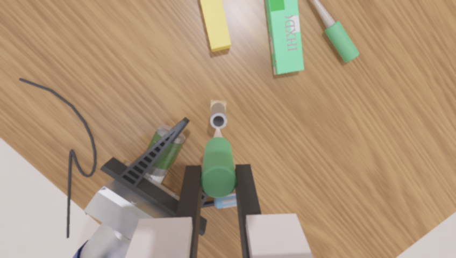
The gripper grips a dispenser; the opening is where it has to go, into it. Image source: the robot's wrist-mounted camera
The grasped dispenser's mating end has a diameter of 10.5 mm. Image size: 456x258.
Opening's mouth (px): (218, 121)
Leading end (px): (217, 127)
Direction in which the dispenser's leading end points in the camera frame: [-0.06, -0.28, 0.96]
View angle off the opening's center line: 14.3 degrees
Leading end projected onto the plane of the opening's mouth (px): (217, 120)
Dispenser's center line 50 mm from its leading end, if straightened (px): (218, 148)
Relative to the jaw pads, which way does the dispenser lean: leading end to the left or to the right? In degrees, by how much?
0.0 degrees
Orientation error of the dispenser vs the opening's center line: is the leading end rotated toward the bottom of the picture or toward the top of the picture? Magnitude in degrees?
0.0 degrees
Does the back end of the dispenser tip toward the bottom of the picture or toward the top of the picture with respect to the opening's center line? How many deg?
0.0 degrees
